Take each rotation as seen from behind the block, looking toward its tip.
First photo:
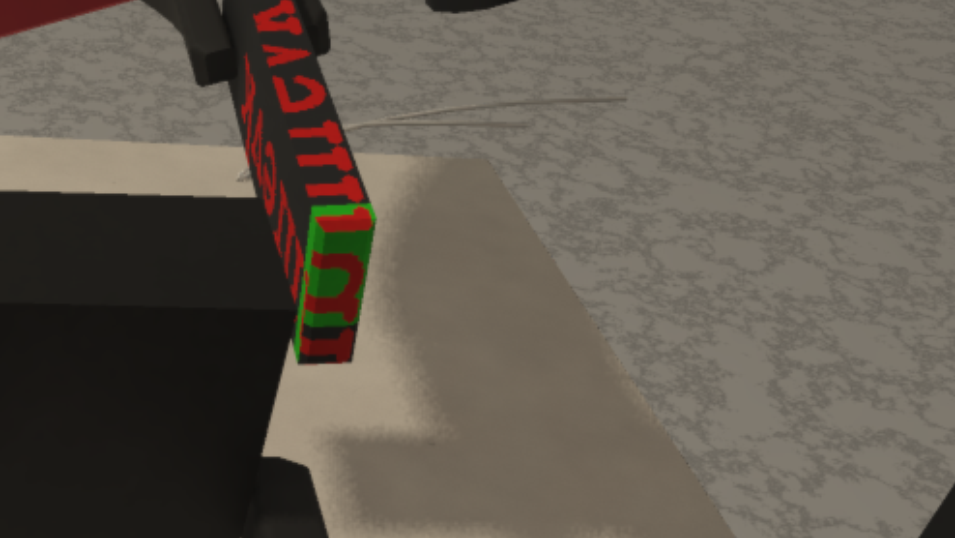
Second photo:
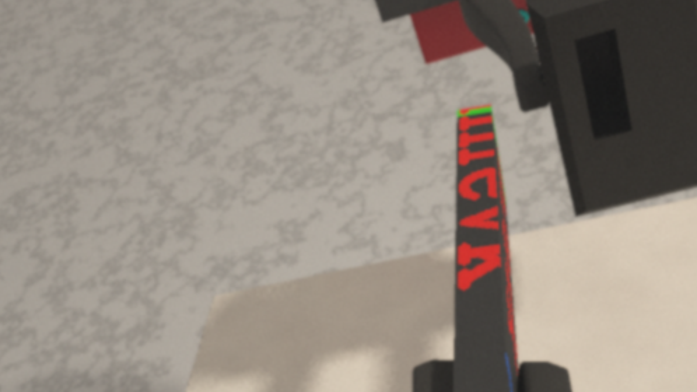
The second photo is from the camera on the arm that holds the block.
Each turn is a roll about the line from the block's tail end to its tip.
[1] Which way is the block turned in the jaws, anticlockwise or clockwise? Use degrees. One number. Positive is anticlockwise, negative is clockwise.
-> 12
